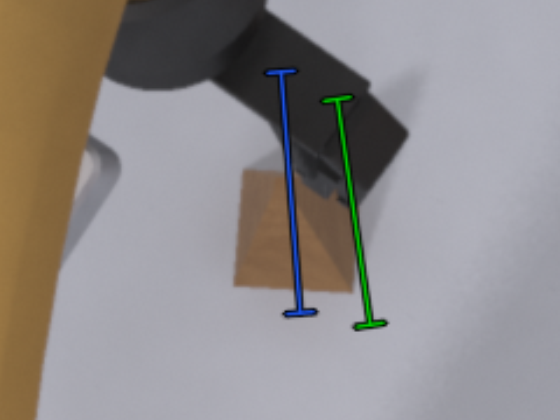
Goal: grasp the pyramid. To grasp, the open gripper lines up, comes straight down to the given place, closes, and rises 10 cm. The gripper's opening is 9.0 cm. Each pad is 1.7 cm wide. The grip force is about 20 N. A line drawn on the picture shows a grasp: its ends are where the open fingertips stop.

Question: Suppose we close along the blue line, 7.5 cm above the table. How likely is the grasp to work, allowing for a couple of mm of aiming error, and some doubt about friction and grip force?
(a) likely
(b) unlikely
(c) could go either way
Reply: a
